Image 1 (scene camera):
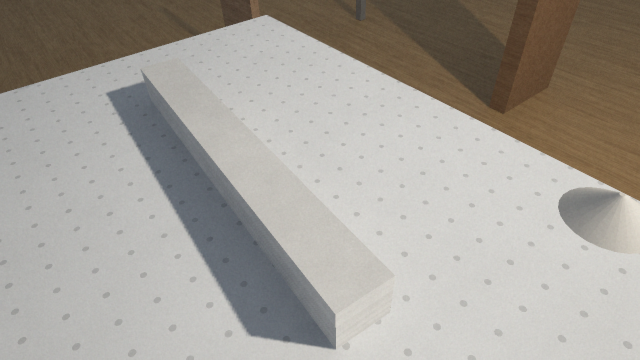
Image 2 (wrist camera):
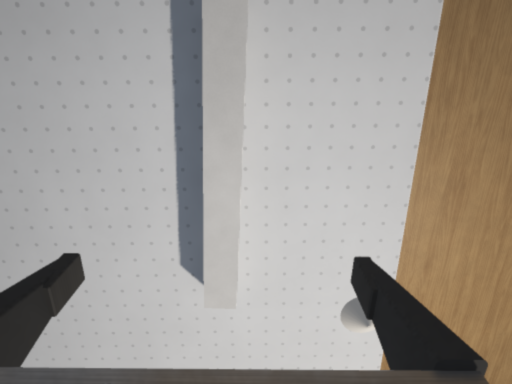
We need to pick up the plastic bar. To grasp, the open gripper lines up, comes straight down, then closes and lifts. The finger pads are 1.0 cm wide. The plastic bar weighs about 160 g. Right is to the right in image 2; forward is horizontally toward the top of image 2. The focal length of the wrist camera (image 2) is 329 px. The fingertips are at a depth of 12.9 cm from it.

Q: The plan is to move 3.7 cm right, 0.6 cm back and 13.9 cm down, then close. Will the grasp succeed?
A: No

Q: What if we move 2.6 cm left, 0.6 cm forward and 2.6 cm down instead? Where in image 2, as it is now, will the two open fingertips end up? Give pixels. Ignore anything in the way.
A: (49, 222) and (280, 225)

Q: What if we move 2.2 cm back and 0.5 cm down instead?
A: (98, 303) and (342, 306)

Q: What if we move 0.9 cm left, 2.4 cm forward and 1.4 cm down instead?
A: (66, 196) and (326, 199)

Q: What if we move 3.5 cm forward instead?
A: (64, 182) and (362, 187)

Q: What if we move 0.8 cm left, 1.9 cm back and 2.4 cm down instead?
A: (97, 271) and (316, 274)

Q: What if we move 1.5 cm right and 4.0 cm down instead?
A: (151, 220) and (358, 223)

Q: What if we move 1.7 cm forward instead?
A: (74, 226) and (356, 230)

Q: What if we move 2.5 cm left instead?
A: (19, 266) and (288, 269)
